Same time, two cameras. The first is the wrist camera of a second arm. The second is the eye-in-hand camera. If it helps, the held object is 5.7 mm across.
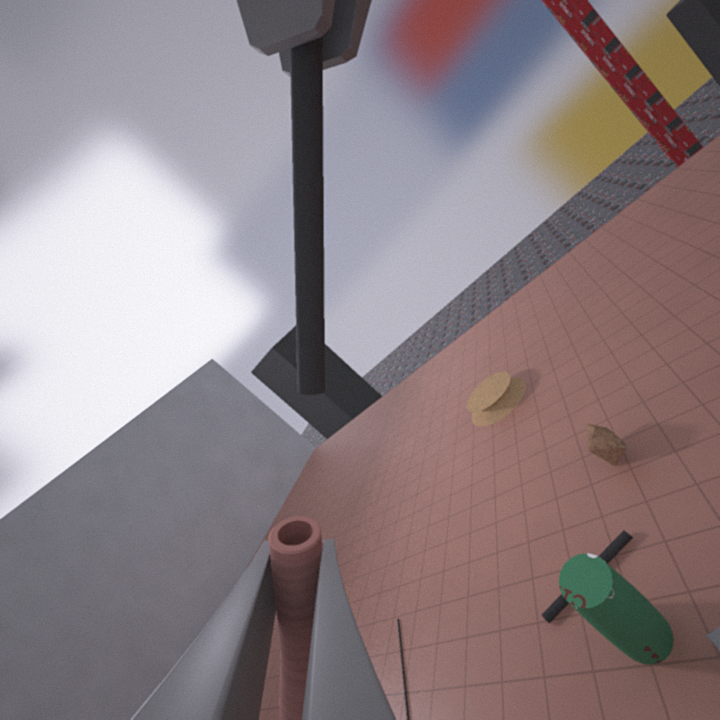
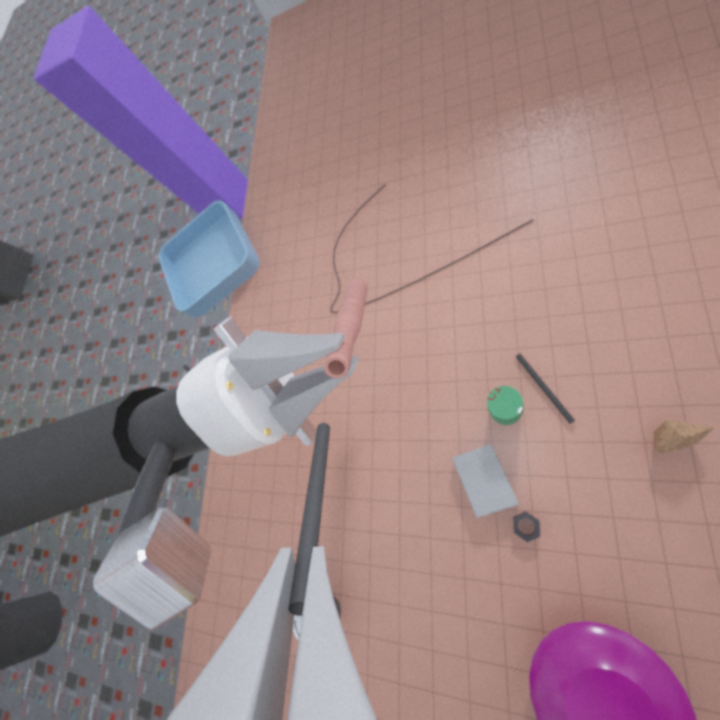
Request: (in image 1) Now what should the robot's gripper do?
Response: Tilt the held object's back end 3° left and 3° closer to the camera, pivoting on its tip. Shift the held object 5.8 mm left and 6.1 mm farther from the camera. Then push it straight in.
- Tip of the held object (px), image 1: (311, 391)
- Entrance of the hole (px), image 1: (295, 532)
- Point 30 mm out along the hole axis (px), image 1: (285, 419)
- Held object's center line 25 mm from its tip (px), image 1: (309, 264)
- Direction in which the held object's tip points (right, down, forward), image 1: [-0.01, 0.98, 0.20]
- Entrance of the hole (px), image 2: (336, 367)
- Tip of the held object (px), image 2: (323, 428)
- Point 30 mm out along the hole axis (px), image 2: (327, 400)
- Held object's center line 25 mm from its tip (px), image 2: (318, 471)
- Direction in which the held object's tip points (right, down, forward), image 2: [-0.01, -0.44, 0.90]
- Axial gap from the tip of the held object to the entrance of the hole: 38.4 mm
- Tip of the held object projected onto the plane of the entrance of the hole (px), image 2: (335, 382)
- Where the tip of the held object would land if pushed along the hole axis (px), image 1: (321, 547)

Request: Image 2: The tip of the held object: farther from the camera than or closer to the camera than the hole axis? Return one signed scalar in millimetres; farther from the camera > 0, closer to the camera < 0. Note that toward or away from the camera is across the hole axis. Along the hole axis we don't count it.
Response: 8.3

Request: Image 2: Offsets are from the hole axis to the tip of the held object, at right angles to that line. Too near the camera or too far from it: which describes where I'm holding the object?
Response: Too far from it.
